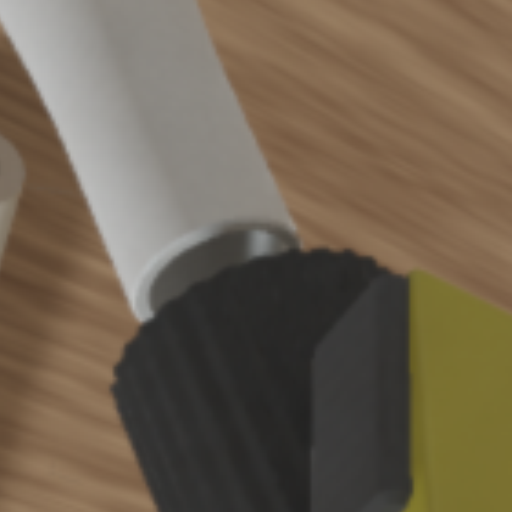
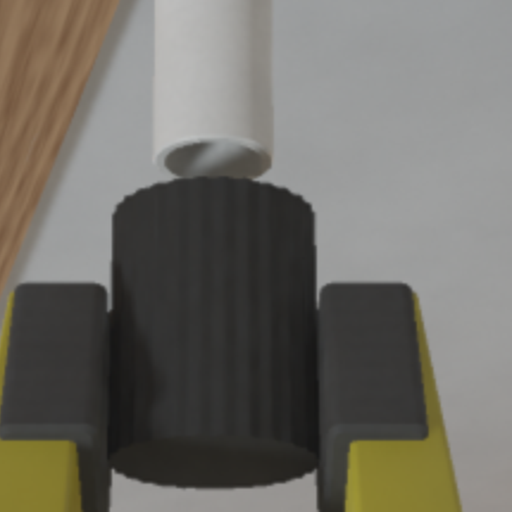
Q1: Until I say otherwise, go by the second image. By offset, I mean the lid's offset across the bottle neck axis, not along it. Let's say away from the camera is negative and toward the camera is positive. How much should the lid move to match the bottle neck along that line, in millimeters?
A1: +0.7 mm
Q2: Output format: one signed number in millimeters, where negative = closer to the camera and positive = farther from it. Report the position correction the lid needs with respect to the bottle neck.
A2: -0.7
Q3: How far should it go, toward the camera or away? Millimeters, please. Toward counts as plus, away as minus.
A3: +0.7 mm
